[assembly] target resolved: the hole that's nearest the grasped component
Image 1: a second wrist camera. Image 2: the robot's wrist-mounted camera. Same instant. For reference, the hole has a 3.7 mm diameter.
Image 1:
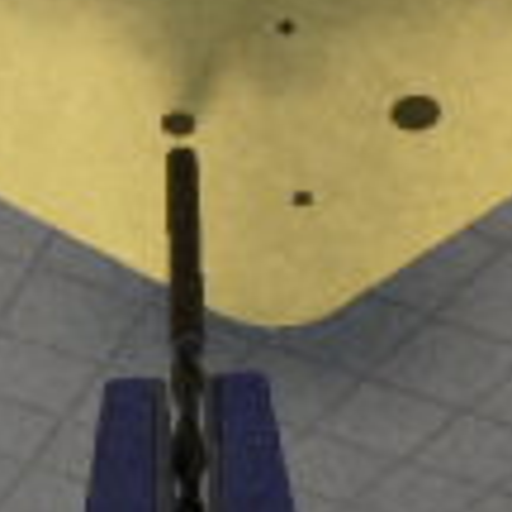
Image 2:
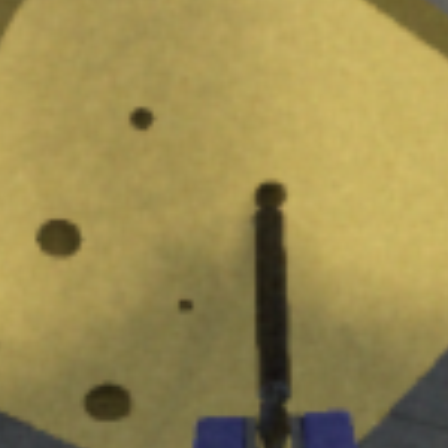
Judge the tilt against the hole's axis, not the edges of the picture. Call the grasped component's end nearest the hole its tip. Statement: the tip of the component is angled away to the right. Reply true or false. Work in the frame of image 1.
false

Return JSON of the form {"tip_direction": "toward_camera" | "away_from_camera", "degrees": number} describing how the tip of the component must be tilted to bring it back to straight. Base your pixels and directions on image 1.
{"tip_direction": "toward_camera", "degrees": 9}

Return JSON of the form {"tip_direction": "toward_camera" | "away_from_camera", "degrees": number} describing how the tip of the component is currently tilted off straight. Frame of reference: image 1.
{"tip_direction": "away_from_camera", "degrees": 9}
